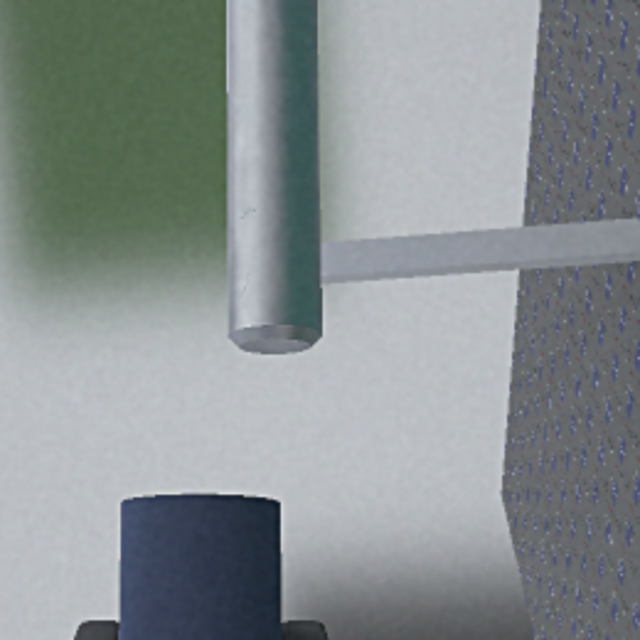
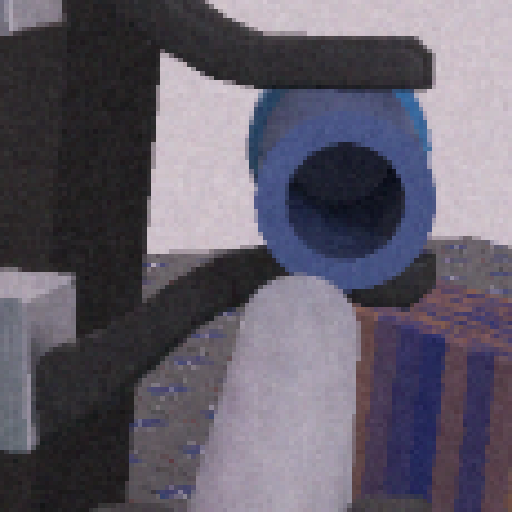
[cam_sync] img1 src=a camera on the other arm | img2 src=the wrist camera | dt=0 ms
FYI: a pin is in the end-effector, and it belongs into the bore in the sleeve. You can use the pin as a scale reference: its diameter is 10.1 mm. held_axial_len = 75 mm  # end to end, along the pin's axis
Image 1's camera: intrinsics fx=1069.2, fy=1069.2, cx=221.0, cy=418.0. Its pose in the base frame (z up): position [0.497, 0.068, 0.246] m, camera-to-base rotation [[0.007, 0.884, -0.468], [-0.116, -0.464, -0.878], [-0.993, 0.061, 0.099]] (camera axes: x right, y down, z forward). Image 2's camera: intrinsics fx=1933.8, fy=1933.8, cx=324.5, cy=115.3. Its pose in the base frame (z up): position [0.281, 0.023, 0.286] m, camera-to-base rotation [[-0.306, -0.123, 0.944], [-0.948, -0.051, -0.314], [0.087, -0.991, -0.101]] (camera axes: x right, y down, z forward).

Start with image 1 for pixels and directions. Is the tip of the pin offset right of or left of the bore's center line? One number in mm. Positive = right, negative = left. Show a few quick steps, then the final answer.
Tip at (275, 346), bore at (200, 503)
Gap along the axis ≈ 16.2 mm
Pushed straight in, it lands at (276, 498)
Its miss has a component of 75.7 px right
Scale that way ≈ 9.49 px/mm
Offset = 75.7 / 9.49 = 8.0 mm
Final answer: 8.0

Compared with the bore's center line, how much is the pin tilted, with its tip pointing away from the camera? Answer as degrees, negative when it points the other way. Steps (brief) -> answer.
Tip at (275, 346)
30 mm back along its center line: (272, 80)
If it were straight, that would be at (272, 85)
The difference has a component of 5.4 px towards the camera
At about 4.47 px/mm, that's 5.4 / 4.47 = 1.2 mm
Its tail end leans asin(1.2 / 30) = 2° that way, so its tip points away from the camera
Final answer: 2

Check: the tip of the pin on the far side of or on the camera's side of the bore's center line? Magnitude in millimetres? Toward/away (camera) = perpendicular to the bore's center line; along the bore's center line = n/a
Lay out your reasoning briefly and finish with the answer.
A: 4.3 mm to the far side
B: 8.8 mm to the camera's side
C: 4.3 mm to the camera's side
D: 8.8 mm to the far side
Tip at (275, 346), bore at (200, 503)
Gap along the axis ≈ 16.2 mm
Pushed straight in, it lands at (276, 498)
Its miss has a component of 4.5 px towards the camera
Scale that way ≈ 1.05 px/mm
Offset = 4.5 / 1.05 = 4.3 mm
Final answer: C
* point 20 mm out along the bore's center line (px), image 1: (201, 323)
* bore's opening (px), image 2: (345, 201)
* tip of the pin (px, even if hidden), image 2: (300, 328)
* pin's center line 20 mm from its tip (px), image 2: (289, 394)
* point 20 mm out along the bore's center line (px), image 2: (350, 246)
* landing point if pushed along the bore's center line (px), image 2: (300, 285)

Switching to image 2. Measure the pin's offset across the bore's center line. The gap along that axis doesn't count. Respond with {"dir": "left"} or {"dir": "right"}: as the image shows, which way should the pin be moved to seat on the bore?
{"dir": "right"}
